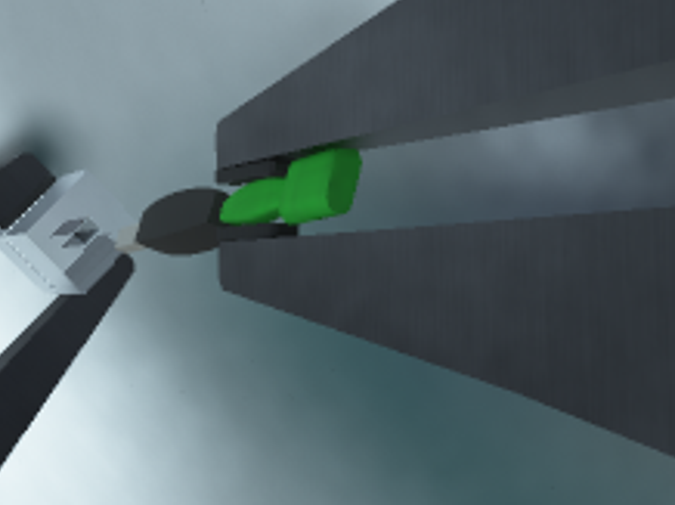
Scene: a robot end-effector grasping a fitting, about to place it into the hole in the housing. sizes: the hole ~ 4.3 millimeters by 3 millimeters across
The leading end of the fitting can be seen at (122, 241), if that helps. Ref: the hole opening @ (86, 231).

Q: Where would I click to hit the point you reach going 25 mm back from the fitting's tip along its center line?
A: (188, 222)

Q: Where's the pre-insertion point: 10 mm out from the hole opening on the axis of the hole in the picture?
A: (108, 228)

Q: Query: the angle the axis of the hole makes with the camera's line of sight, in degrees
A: 22°

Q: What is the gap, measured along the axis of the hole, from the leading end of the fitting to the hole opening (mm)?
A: 11 mm

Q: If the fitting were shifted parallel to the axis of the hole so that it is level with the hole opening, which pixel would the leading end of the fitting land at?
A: (97, 243)

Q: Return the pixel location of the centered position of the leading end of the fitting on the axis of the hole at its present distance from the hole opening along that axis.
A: (111, 227)

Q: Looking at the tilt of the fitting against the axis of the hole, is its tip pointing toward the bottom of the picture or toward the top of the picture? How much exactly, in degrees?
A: down, 4°

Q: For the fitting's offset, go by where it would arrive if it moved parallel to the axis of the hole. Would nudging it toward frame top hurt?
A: No

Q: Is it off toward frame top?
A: No

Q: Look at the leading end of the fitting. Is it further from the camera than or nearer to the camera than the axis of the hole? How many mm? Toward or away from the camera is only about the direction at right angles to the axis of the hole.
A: further, 2 mm

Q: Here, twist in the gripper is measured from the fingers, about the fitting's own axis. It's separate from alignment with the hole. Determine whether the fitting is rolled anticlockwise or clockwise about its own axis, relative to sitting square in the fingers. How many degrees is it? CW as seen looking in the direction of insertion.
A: Unclear from this view: probably between 41° clockwise and 3° clockwise. I'd look again from closer, or from another side.

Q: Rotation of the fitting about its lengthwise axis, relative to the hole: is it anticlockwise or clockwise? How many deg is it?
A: Can't tell exactly from this view: somewhere between 5° clockwise and 32° anticlockwise. A closer look or another angle would help.
